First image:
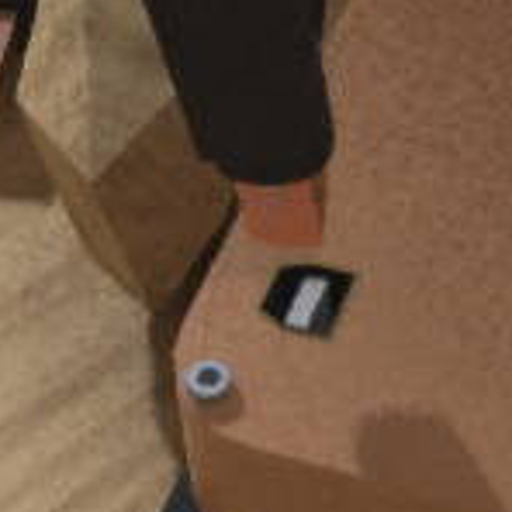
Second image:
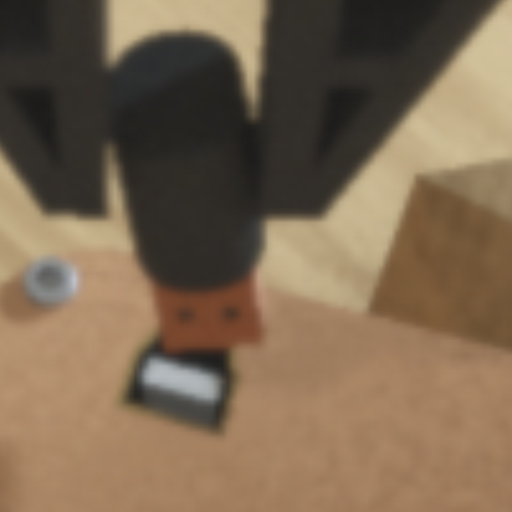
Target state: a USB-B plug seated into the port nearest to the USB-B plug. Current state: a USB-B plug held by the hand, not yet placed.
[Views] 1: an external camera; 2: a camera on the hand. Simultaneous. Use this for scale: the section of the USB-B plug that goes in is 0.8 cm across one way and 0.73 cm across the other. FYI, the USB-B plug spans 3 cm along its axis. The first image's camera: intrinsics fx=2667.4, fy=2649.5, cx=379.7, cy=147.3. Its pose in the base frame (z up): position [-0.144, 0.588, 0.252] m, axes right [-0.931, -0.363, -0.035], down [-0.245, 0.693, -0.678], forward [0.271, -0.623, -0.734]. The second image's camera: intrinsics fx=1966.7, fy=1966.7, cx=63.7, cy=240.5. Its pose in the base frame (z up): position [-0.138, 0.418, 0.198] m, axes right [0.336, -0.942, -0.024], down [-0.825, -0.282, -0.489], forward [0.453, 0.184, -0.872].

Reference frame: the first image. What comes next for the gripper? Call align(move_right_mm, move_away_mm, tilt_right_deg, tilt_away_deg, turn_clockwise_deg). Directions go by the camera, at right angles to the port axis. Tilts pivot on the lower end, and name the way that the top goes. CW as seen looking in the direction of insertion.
align(1.0, -2.4, 4, 7, 16)
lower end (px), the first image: (288, 215)
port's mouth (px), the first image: (305, 296)
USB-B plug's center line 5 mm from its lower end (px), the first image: (282, 186)
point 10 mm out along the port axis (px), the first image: (300, 231)
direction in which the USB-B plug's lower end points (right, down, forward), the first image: [0.09, 0.58, 0.81]
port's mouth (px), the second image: (183, 376)
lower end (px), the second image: (214, 309)
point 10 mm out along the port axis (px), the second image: (186, 322)
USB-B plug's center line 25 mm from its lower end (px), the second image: (182, 132)
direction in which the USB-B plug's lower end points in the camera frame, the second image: [0.15, 0.53, 0.84]
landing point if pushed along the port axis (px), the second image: (209, 362)
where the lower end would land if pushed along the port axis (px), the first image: (294, 279)
